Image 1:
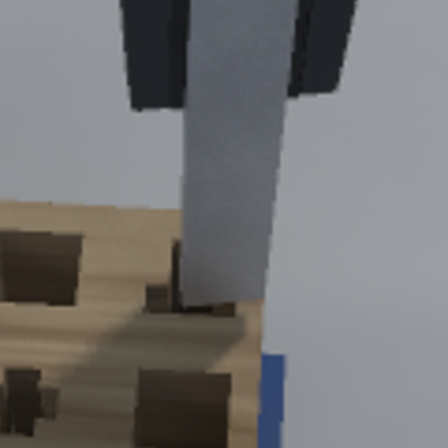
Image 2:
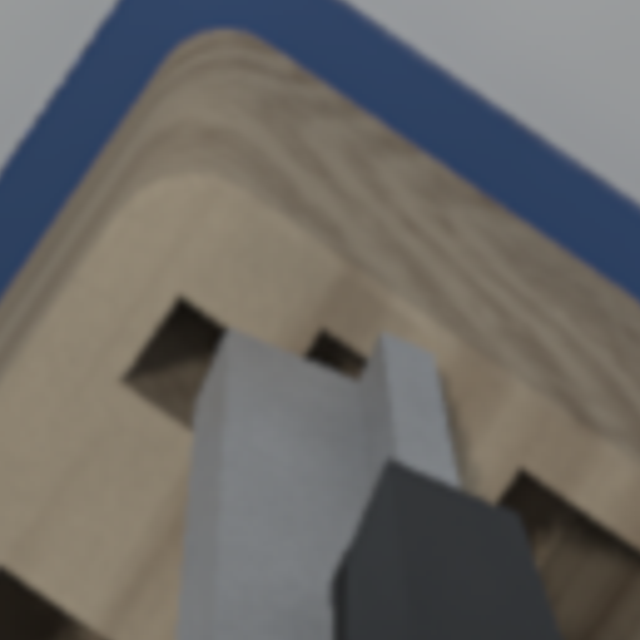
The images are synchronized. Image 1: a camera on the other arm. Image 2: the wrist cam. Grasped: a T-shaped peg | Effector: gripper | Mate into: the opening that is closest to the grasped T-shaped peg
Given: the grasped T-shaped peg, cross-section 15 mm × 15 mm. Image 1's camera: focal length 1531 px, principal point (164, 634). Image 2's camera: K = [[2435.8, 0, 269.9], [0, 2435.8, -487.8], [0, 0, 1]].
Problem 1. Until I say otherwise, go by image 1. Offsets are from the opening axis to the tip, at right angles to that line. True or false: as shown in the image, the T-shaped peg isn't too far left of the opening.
True
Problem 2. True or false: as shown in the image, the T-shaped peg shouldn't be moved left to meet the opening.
False
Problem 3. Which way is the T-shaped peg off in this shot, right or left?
It's off to the right.
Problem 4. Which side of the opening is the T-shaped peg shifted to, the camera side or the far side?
The camera side, 3 mm.
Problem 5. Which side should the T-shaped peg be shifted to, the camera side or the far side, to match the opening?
The far side, 3 mm.
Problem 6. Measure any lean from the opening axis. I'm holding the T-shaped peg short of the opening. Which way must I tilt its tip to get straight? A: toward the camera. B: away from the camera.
A
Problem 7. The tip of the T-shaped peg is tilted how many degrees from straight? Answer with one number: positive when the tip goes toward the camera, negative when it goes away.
-2°
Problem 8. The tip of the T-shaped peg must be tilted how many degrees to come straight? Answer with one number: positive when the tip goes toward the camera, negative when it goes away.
+2°
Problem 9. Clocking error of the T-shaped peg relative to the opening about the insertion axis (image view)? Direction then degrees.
CCW 11 deg
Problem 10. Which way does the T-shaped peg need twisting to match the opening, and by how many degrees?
Clockwise, 11°
